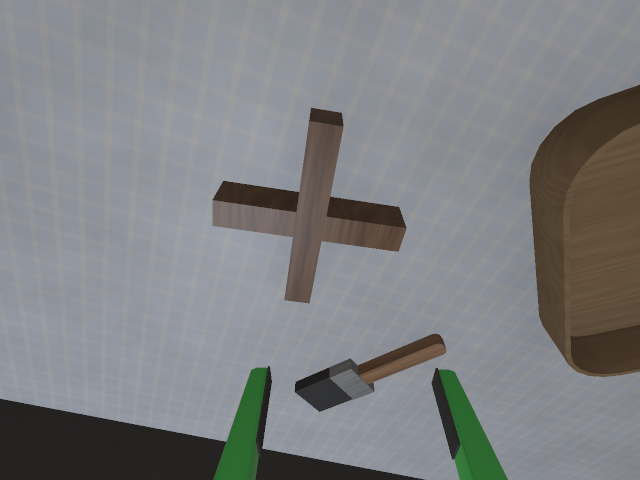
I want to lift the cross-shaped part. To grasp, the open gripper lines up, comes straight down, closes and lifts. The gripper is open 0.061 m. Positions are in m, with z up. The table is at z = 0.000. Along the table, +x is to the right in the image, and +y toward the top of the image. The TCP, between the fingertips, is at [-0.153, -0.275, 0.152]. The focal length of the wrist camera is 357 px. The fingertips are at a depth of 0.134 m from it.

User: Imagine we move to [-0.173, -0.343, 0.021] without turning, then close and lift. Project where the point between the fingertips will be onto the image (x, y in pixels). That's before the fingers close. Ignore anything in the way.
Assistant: [312, 281]

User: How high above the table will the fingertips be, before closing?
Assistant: 0.021 m

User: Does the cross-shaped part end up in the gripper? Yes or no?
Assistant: Yes

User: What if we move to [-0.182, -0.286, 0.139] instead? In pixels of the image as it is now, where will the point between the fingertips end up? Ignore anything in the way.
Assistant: [280, 361]

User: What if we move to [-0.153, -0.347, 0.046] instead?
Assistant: [338, 309]
